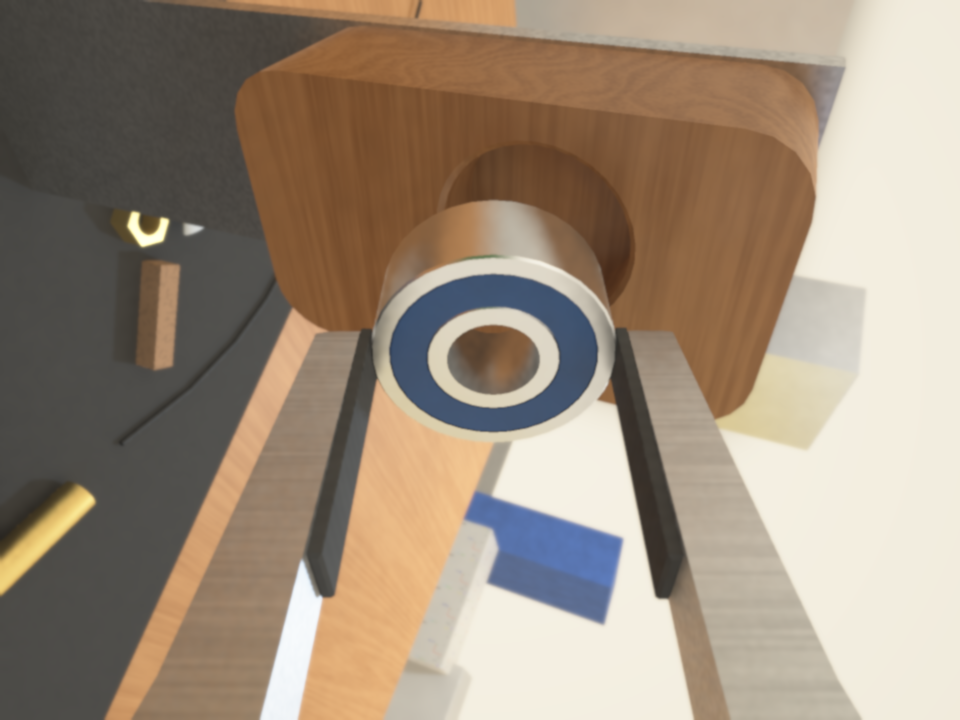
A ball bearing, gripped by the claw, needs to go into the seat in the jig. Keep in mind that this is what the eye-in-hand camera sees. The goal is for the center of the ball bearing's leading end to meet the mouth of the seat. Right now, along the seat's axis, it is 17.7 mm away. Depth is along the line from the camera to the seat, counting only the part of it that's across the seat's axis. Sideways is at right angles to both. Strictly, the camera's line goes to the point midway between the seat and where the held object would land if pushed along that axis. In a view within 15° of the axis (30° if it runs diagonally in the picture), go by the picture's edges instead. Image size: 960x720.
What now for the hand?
Tilt the ball bearing's rear end 18.8° left and 9.8° away from the camera, pivoting on its leading end. Then slide it straight in.
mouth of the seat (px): [531, 242]
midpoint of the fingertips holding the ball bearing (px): [493, 348]
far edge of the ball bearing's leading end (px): [451, 374]
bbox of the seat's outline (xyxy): [442, 146, 629, 322]
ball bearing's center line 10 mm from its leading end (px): [493, 343]
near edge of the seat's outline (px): [581, 165]
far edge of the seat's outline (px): [490, 304]
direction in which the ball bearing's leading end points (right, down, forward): [0.01, -0.66, 0.76]
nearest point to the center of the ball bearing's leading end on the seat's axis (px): [493, 300]
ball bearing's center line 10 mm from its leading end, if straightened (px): [467, 340]
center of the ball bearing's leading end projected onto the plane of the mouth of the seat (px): [531, 242]
